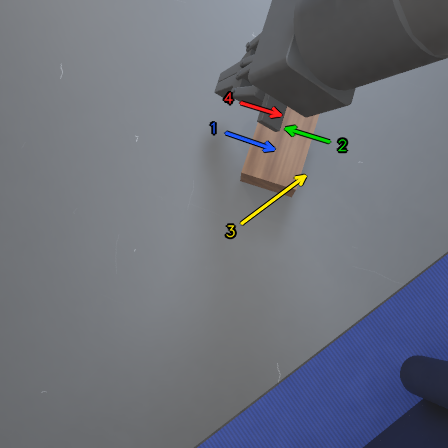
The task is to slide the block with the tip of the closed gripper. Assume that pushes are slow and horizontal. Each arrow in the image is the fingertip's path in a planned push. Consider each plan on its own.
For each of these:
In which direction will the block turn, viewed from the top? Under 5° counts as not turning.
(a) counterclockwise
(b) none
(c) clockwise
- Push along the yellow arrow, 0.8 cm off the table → a
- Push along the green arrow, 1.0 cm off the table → a
